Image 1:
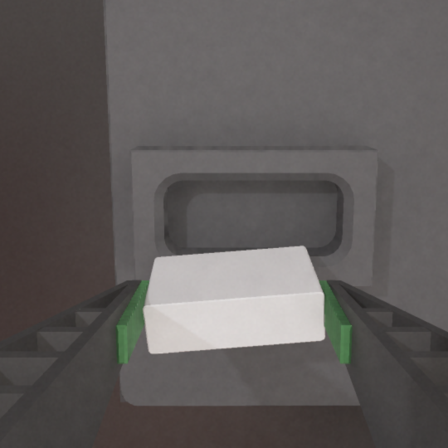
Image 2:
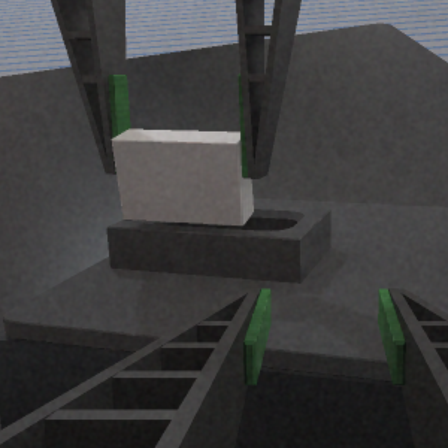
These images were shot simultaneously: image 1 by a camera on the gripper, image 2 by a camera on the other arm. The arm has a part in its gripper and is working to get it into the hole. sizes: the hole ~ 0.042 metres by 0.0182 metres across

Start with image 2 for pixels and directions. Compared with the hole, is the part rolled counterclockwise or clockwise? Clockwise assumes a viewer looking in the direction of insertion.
counterclockwise

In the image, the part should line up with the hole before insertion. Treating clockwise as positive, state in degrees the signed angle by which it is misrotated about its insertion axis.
-4°

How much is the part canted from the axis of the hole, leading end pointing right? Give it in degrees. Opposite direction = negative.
+2

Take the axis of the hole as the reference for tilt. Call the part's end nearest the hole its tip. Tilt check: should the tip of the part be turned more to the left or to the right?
left

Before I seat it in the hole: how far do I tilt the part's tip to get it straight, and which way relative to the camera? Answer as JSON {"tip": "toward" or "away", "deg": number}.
{"tip": "toward", "deg": 8}

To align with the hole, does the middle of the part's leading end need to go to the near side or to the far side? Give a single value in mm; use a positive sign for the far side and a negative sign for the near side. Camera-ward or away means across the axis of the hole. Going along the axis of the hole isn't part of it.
+8.1

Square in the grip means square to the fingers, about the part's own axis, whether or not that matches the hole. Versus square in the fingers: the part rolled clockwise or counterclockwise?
counterclockwise
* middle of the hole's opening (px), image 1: [253, 220]
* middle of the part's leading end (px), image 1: [231, 272]
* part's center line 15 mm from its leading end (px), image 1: [233, 304]
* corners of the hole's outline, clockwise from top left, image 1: [161, 181], [346, 181], [343, 258], [163, 259]
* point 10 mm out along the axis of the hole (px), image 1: [255, 231]
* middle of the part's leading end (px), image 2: [189, 215]
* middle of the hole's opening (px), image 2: [223, 217]
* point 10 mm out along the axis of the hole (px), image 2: [221, 183]
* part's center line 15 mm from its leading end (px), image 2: [183, 163]
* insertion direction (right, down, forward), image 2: [0.01, 0.97, 0.24]
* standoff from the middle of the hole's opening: 3.2 mm
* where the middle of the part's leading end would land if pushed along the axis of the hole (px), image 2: [189, 226]
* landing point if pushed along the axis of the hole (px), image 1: [231, 268]

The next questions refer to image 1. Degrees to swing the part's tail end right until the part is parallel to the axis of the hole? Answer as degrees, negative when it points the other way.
-1
